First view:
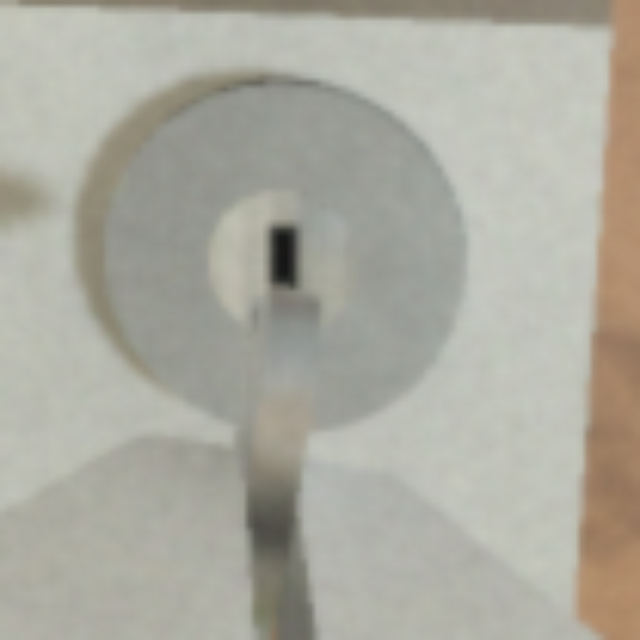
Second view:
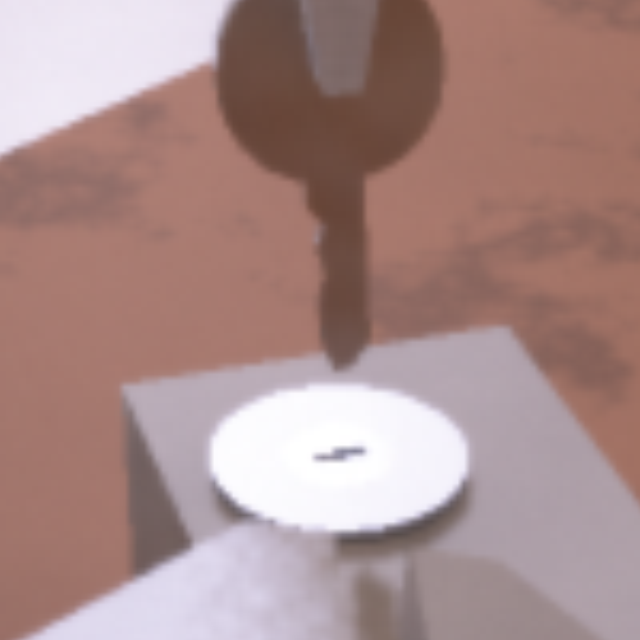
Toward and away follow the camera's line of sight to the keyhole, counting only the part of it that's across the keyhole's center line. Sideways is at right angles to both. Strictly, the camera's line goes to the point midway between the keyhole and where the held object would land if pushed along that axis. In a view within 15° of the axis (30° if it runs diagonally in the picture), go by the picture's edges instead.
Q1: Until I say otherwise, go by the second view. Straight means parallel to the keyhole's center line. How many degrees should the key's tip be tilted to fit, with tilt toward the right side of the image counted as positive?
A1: -2.8°

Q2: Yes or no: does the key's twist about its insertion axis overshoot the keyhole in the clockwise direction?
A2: Yes

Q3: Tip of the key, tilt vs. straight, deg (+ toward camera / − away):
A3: 7.8°

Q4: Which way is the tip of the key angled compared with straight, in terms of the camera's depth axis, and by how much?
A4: Toward the camera, 7.8°
